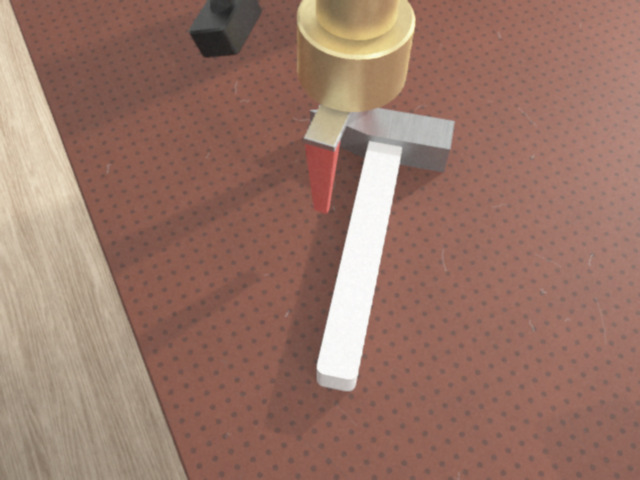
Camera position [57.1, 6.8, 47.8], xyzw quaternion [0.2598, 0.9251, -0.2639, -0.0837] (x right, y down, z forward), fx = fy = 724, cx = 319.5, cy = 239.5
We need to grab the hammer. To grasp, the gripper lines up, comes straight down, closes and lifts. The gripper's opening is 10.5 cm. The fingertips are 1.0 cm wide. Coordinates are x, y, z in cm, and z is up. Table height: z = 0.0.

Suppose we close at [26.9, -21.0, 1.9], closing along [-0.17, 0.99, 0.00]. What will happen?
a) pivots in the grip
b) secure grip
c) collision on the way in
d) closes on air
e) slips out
e
